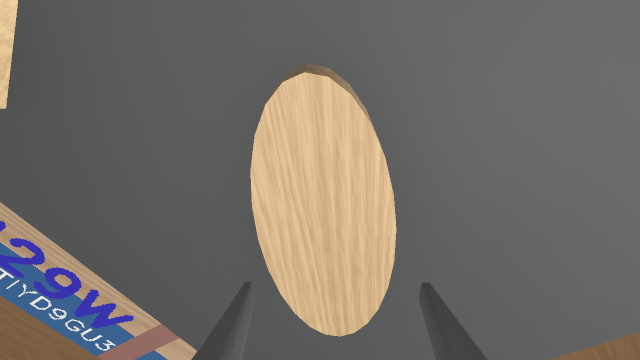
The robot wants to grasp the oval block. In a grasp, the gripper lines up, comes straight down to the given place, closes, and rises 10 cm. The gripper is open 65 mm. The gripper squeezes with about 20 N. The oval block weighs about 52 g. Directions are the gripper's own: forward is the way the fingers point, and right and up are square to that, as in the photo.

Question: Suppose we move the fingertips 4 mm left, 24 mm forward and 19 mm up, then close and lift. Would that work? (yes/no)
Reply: yes

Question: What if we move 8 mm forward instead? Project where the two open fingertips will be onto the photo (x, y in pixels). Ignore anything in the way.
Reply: (258, 274) and (415, 274)

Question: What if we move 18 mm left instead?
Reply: (209, 289) and (374, 290)
